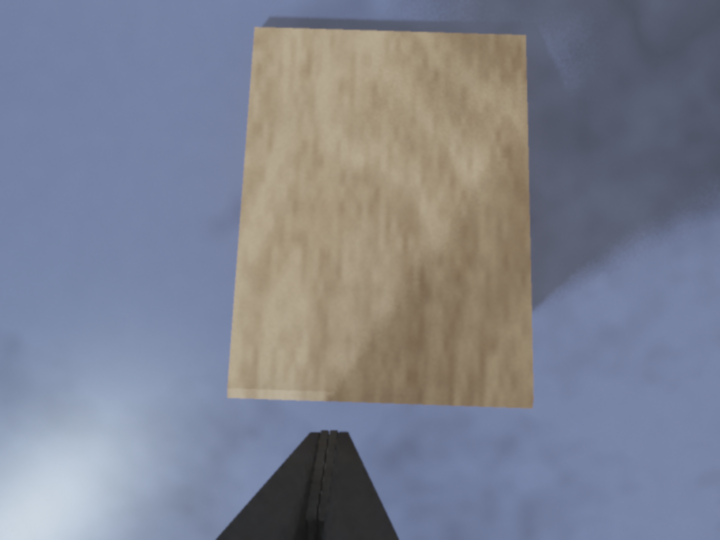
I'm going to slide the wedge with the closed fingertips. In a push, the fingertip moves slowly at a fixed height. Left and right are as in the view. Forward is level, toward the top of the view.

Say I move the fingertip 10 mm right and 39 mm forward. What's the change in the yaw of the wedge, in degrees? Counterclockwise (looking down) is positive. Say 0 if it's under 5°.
0
